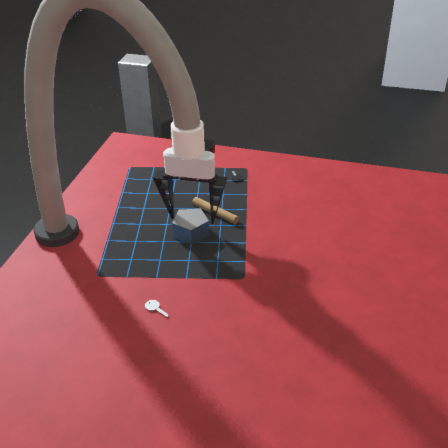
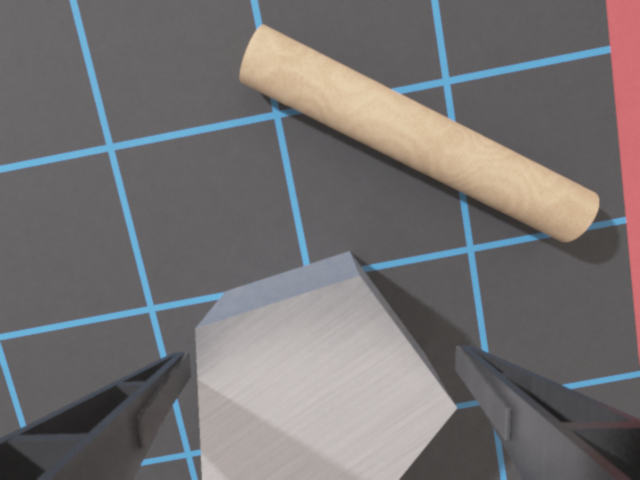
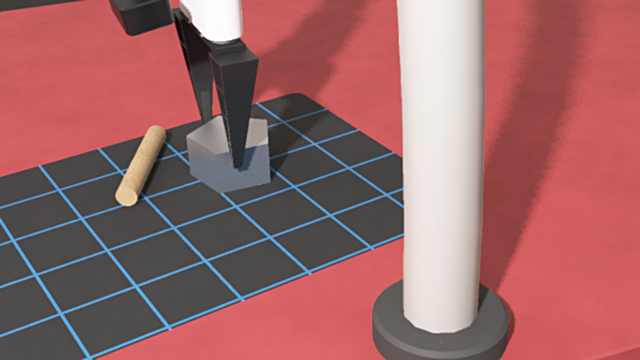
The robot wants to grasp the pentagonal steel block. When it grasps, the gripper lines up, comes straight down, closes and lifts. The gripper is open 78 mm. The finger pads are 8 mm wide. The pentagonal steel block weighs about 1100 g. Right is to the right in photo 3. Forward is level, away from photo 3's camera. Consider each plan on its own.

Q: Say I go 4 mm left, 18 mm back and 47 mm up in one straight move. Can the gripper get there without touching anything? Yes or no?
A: Yes

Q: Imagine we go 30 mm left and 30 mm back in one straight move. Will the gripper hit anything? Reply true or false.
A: false

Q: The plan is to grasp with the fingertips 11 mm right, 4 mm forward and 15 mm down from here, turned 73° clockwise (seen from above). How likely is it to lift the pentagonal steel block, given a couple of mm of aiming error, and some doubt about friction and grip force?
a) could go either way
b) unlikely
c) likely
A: c

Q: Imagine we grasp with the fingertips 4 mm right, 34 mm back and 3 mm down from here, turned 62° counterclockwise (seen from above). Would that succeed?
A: No

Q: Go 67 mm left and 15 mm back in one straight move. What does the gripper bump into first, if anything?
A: Nothing

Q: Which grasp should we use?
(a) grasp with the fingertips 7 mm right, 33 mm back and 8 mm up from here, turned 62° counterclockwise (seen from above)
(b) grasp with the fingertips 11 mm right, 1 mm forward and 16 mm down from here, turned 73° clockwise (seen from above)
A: (b)
